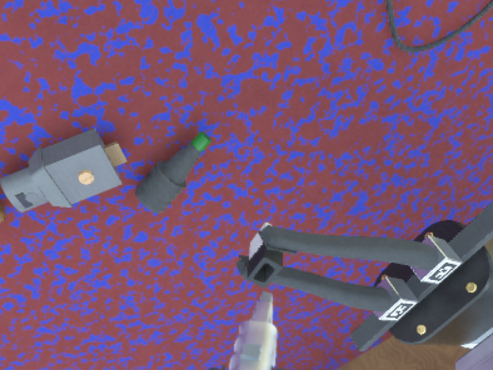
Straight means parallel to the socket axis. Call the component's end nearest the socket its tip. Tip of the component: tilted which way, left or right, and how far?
6° to the right

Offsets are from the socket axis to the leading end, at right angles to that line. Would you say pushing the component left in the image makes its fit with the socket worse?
No

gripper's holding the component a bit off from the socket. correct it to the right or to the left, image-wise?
to the left

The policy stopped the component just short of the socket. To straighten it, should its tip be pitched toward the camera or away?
Its tip should be pitched toward the camera.

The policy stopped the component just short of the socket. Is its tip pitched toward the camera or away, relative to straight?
Its tip is pitched away from the camera.

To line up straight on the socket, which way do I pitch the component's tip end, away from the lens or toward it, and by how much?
Toward the lens, 3°

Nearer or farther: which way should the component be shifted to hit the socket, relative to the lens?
Nearer

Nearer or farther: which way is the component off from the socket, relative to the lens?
Farther

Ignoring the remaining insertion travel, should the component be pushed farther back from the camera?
No.

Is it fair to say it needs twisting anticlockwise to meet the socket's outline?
No
